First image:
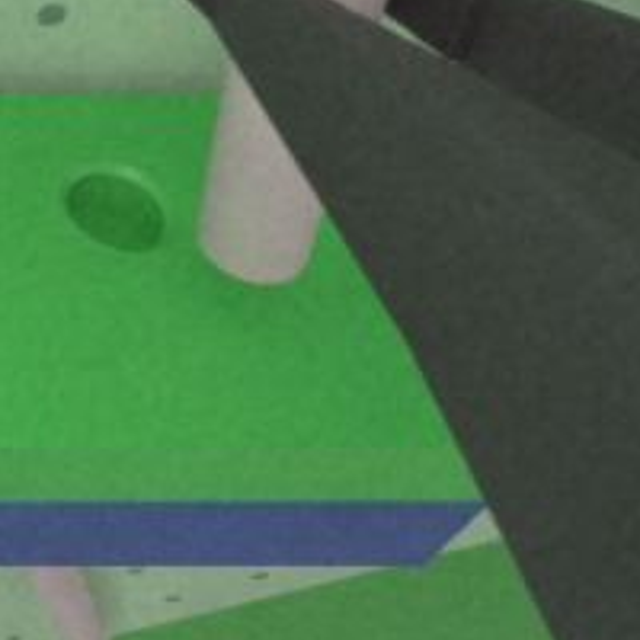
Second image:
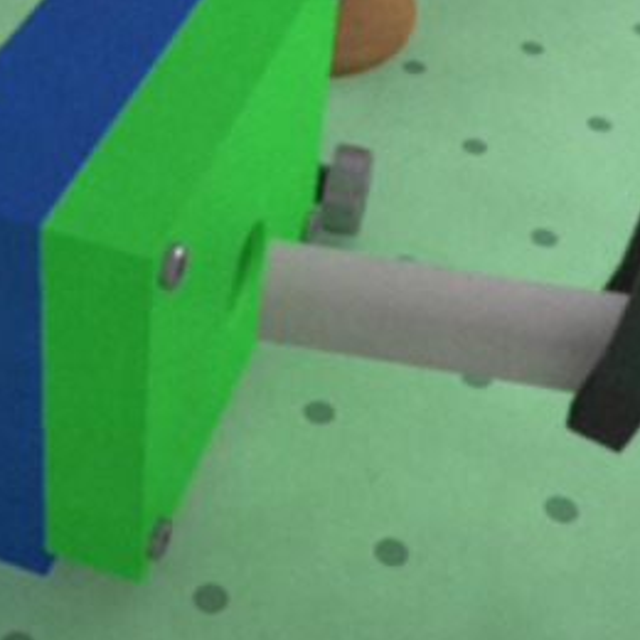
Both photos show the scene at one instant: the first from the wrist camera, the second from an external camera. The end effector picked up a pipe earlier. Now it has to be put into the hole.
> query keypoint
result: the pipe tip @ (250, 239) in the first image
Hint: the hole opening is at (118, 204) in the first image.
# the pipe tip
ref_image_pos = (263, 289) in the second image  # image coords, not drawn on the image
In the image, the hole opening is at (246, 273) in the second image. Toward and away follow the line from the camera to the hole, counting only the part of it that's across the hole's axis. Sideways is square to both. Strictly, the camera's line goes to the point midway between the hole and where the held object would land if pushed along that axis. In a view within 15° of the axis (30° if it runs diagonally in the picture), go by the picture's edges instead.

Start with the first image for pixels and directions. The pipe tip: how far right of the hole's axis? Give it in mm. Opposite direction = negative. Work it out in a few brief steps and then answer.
Tip at (250, 239), hole at (118, 204)
Gap along the axis ≈ 7.4 mm
Pushed straight in, it lands at (236, 266)
Its miss has a component of 133.0 px right
Scale that way ≈ 6.63 px/mm
Offset = 133.0 / 6.63 = 20.1 mm
Final answer: 20.1
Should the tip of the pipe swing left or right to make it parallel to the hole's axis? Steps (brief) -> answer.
Tip at (250, 239)
20 mm back along its center line: (270, 160)
If it were straight, that would be at (295, 159)
The difference has a component of 22.5 px left
At about 7.76 px/mm, that's 22.5 / 7.76 = 2.9 mm
Its tail end leans asin(2.9 / 20) = 8° that way, so its tip points right
Final answer: Left
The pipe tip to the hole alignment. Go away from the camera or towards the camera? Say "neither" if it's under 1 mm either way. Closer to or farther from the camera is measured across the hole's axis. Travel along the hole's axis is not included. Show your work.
The first image: tip at (250, 239), hole at (118, 204)
The second image: tip at (263, 289), hole at (246, 273)
Let g be the gap along the axis, d the offset away from the first image's camera, and s the offset to the right in the first image
s ≈ 20.1 mm
In the first image it looks 3.8 mm out along the axis: 0.68 g + 0.73 d - 0.05 s = 3.8
In the second image it looks 3.3 mm out along the axis: 0.98 g + 0.02 d - 0.2 s = 3.3
Solving: g = 7.5 mm, d = -0.4 mm
Final answer: neither
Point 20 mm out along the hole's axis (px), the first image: (149, 129)
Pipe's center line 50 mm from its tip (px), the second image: (580, 340)
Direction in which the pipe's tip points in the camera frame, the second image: [-0.98, -0.14, 0.13]
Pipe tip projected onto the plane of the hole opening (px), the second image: (219, 276)
